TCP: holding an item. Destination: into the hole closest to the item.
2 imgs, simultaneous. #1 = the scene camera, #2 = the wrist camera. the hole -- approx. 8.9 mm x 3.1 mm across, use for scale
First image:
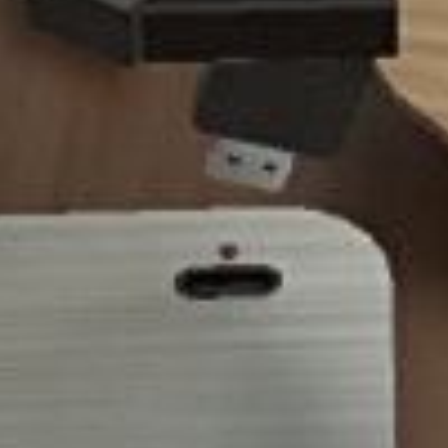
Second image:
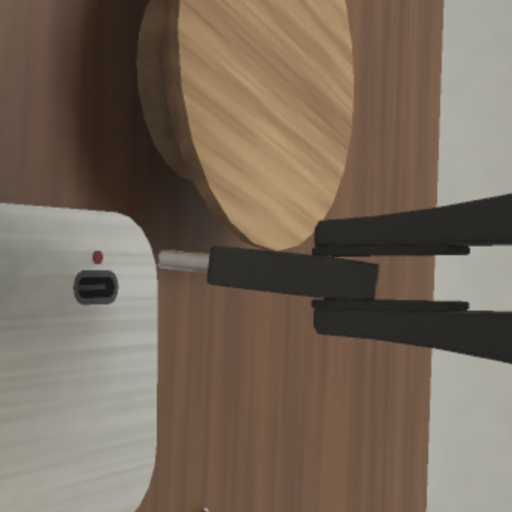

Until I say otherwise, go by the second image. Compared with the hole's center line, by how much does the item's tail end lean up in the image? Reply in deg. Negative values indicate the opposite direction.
-7
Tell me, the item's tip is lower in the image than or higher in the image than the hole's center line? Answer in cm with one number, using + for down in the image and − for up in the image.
-0.41
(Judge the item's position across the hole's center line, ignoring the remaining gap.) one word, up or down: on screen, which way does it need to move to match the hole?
down
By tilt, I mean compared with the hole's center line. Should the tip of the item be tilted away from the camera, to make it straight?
Yes
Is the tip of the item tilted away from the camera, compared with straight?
No
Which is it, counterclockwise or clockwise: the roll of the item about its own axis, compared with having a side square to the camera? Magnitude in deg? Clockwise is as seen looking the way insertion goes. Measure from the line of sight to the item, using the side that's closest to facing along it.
Counterclockwise, 1°
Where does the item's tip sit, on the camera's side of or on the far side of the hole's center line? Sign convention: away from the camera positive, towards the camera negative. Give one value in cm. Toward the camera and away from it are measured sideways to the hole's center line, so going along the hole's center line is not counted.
0.18
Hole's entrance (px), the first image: (228, 281)
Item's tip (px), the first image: (242, 176)
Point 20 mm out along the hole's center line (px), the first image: (218, 124)
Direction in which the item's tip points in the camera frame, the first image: [-0.28, 0.60, 0.75]
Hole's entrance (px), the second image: (96, 287)
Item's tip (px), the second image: (164, 258)
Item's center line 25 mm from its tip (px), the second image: (369, 280)
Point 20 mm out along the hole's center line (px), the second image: (226, 289)
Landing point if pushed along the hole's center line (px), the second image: (104, 259)
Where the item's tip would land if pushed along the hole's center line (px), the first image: (246, 254)
